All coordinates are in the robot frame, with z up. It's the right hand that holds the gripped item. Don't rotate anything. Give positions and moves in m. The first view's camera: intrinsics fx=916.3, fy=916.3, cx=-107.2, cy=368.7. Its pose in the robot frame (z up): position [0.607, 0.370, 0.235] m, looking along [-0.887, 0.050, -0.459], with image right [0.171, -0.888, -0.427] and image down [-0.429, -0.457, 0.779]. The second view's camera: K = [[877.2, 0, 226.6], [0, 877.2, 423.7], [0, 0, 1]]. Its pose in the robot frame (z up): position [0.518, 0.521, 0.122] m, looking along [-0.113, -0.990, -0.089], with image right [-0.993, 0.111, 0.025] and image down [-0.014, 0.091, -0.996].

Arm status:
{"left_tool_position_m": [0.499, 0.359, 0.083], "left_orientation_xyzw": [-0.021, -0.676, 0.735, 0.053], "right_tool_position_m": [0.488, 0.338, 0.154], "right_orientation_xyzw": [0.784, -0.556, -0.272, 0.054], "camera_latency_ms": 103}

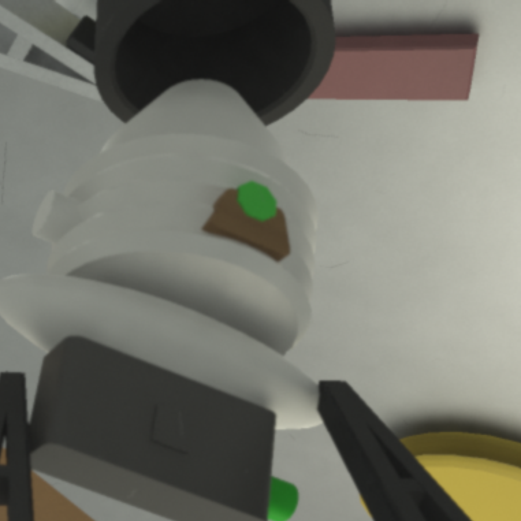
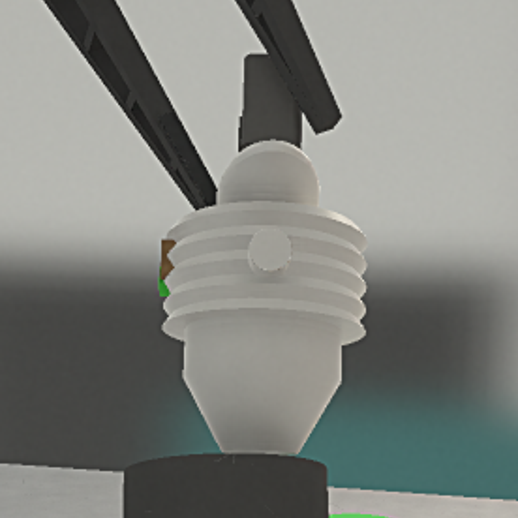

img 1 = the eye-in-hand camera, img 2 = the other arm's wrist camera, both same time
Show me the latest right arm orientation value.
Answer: [0.784, -0.556, -0.272, 0.054]
